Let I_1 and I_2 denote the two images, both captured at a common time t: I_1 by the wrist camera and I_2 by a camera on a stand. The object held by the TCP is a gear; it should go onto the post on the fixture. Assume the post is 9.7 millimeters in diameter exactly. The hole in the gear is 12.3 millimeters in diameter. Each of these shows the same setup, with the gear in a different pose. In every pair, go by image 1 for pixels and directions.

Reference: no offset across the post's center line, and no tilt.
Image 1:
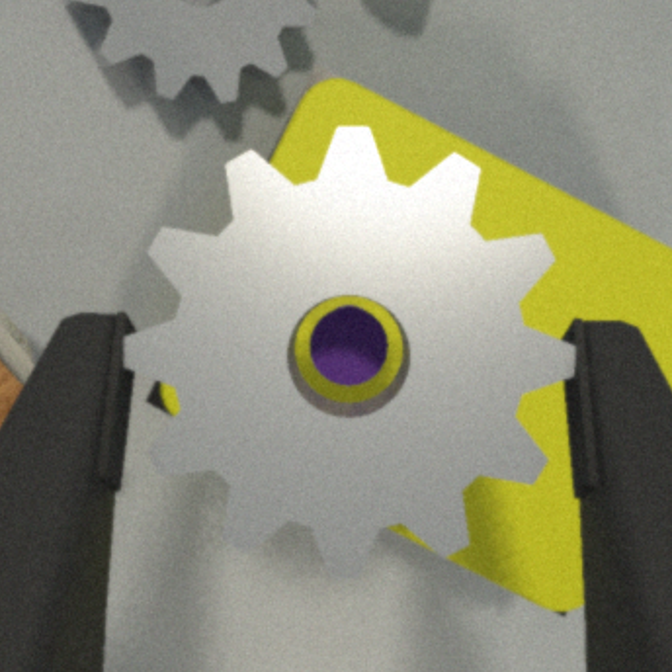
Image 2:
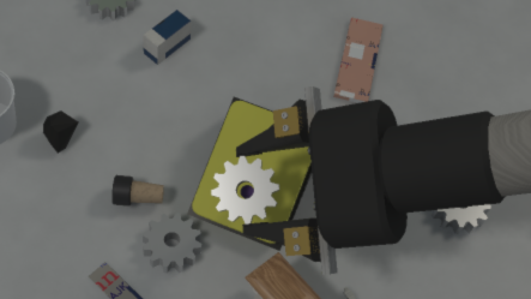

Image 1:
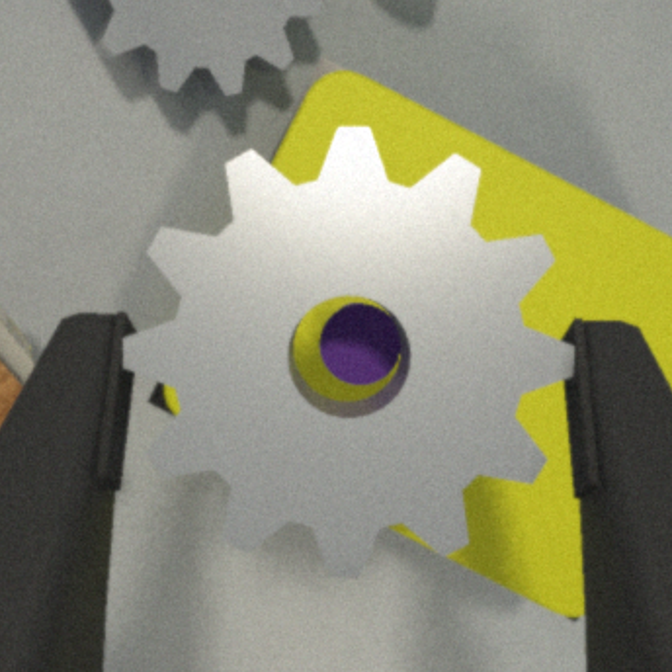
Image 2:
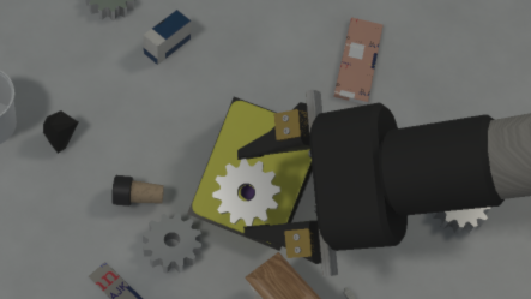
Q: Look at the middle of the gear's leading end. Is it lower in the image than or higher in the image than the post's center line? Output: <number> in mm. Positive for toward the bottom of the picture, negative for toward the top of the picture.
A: 0.3
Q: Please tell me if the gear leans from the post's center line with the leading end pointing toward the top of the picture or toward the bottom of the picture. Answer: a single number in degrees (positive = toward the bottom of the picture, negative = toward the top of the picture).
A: -1
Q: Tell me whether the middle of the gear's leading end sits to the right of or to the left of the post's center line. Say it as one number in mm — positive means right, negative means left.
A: -1.5
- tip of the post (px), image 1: (360, 344)
